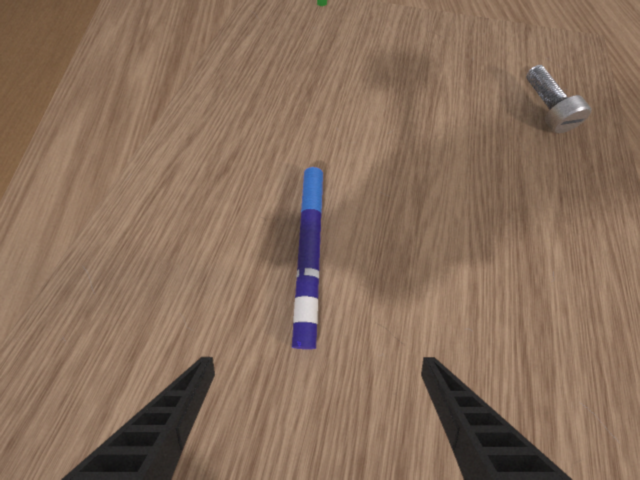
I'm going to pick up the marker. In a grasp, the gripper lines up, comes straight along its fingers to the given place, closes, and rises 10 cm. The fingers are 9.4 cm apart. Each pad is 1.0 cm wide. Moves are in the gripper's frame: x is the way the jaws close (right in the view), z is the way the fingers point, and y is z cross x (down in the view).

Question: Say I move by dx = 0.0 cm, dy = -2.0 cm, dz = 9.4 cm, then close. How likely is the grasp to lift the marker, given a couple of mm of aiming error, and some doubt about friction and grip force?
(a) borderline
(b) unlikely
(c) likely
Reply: a
